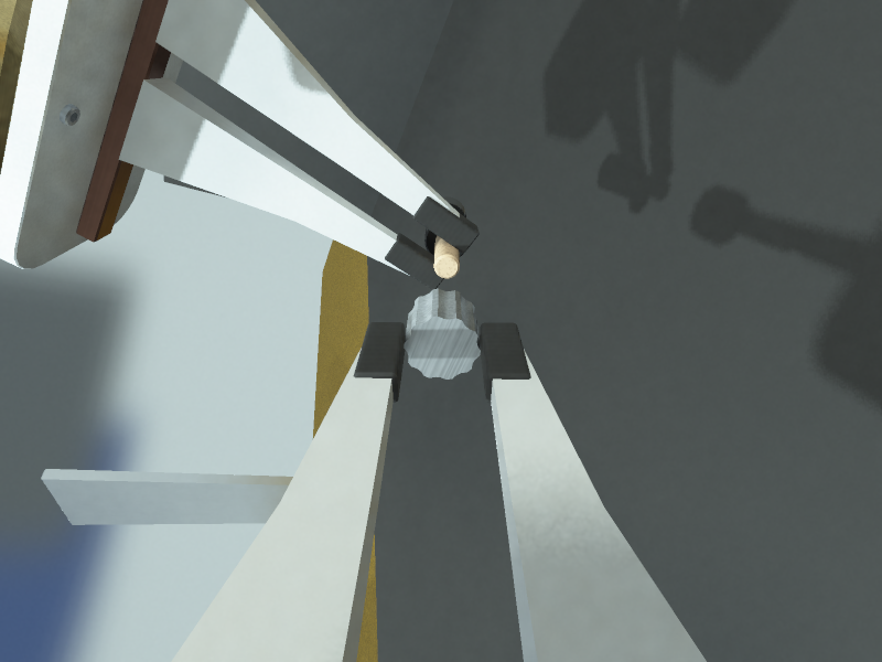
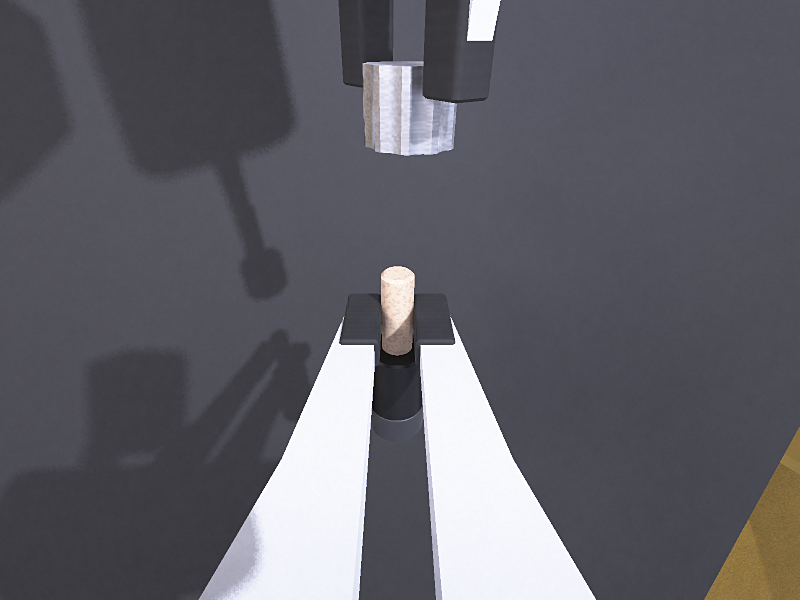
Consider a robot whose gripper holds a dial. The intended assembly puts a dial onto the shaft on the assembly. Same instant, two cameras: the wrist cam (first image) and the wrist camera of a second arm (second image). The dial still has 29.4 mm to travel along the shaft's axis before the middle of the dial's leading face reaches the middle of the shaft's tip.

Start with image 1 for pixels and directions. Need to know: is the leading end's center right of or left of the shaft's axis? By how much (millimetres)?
Left, 1.2 mm
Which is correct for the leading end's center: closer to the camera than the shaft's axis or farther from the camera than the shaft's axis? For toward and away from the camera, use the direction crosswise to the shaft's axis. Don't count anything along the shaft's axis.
Farther
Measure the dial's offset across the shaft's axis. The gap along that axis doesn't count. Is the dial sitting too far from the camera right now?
Yes
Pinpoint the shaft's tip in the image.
(446, 267)
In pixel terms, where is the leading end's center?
(442, 319)
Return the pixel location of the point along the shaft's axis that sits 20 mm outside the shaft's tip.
(447, 296)
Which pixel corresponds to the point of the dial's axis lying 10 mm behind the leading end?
(442, 340)
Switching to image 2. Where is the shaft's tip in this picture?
(397, 273)
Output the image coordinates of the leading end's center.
(409, 144)
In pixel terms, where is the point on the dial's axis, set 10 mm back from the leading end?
(410, 87)
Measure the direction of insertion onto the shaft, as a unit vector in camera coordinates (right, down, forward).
[-0.01, 0.83, 0.55]
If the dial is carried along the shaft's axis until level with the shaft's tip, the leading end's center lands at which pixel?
(406, 273)
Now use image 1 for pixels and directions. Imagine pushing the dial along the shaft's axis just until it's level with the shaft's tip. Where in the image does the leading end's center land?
(443, 272)
